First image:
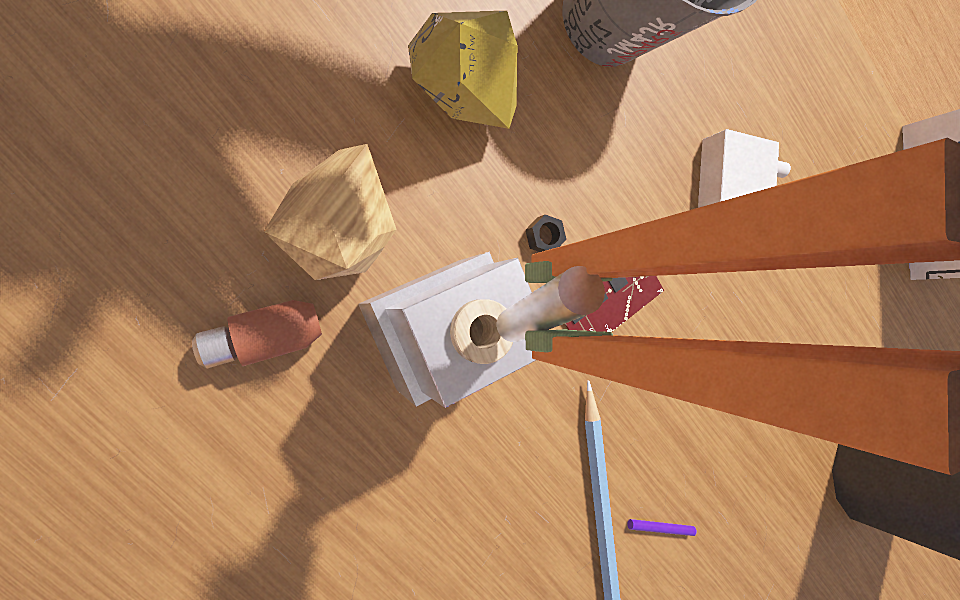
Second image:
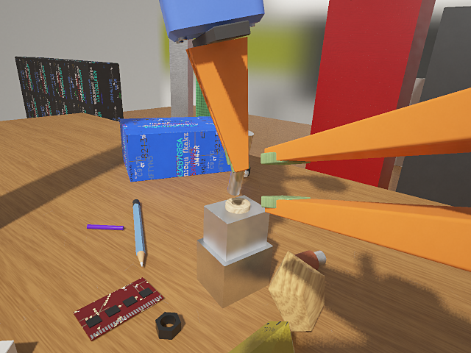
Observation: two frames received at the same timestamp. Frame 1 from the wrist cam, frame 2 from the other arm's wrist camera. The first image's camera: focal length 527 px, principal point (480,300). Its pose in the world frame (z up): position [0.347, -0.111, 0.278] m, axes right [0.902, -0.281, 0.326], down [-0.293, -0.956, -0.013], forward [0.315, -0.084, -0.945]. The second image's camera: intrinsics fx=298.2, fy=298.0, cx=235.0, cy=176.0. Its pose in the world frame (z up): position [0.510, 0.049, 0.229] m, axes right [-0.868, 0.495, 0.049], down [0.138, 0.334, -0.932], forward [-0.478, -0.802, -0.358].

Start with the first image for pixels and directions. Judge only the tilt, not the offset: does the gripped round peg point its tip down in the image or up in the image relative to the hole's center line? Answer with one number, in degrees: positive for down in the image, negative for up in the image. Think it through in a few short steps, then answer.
Tip at (513,325)
30 mm back along its center line: (548,307)
If it were straight, that would be at (561,329)
The difference has a component of 20.4 px up in the image
At about 4.21 px/mm, that's 20.4 / 4.21 = 4.8 mm
Its rear end leans asin(4.8 / 30) = 9° that way, so its tip points down in the image
=> 9
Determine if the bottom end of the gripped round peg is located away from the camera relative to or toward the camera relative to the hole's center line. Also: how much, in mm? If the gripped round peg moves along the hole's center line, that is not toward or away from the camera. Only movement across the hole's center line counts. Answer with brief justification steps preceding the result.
The first image: tip at (513,325), hole at (485,331)
The second image: tip at (233,191), hole at (238,202)
Let g be the gap along the axis, d the offset away from the first image's camera, and s the offset downward in the first image
s ≈ -2.9 mm
In the first image it looks 7.8 mm out along the axis: 0.34 g + 0.94 d + 0.02 s = 7.8
In the second image it looks 8.2 mm out along the axis: 0.9 g - 0.06 d + 0.43 s = 8.2
Solving: g = 10.8 mm, d = 4.5 mm
=> Away, 4.5 mm
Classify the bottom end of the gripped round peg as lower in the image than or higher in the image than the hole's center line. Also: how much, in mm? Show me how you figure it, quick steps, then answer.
Tip at (513,325), hole at (485,331)
Gap along the axis ≈ 10.8 mm
Pushed straight in, it lands at (499,323)
Its miss has a component of 9.2 px up in the image
Scale that way ≈ 3.23 px/mm
Offset = 9.2 / 3.23 = 2.8 mm
=> Higher, 2.8 mm
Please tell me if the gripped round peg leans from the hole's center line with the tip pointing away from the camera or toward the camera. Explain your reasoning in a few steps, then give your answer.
Tip at (513,325)
30 mm back along its center line: (548,307)
If it were straight, that would be at (561,329)
The difference has a component of 14.3 px toward the camera
At about 3.78 px/mm, that's 14.3 / 3.78 = 3.8 mm
Its rear end leans asin(3.8 / 30) = 7° that way, so its tip points away from the camera
=> Away
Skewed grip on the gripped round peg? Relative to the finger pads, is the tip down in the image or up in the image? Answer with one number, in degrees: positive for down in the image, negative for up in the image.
10
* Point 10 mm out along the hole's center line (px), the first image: (497,333)
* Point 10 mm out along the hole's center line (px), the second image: (238,191)
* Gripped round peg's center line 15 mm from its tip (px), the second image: (237,175)
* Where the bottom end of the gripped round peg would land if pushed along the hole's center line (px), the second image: (232,204)
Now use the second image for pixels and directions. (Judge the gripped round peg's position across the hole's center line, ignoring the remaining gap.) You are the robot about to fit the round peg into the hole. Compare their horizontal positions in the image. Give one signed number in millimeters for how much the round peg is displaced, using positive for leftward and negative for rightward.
+4.0 mm
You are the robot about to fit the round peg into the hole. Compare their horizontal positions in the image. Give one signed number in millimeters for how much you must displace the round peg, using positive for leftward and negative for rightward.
-4.0 mm
